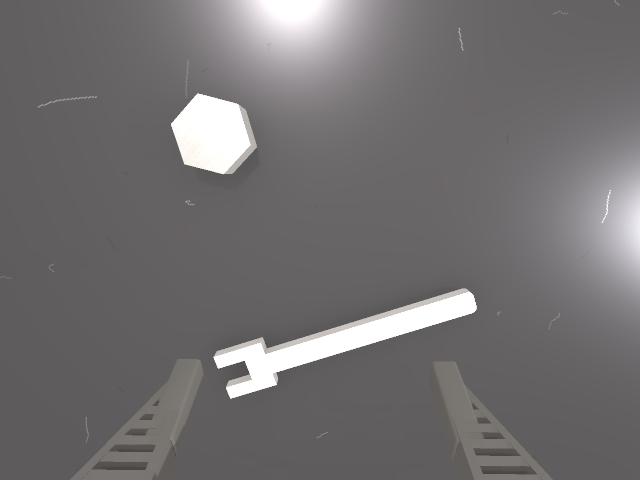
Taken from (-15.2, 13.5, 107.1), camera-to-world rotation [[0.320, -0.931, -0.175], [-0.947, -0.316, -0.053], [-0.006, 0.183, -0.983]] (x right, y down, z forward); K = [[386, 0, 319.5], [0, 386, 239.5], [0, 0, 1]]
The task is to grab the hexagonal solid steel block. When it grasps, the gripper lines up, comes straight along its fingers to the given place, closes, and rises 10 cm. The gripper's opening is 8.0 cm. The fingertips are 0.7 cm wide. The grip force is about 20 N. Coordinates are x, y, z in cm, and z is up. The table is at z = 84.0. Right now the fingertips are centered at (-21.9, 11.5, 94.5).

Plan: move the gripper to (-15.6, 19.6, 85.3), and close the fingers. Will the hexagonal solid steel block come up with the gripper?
Yes

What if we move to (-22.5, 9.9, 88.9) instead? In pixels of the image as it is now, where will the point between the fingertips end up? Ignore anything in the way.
(343, 333)

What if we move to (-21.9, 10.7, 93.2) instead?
(335, 357)
